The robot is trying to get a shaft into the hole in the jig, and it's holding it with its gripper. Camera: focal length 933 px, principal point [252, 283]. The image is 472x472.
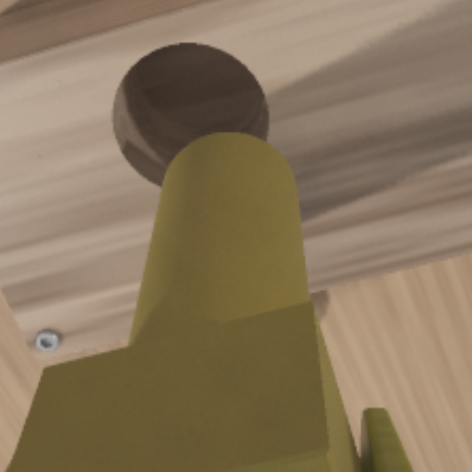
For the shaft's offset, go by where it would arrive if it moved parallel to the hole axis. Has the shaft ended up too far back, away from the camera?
Yes
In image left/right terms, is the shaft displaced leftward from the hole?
No
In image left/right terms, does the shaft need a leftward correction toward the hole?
Yes
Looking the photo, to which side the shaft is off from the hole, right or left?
Right
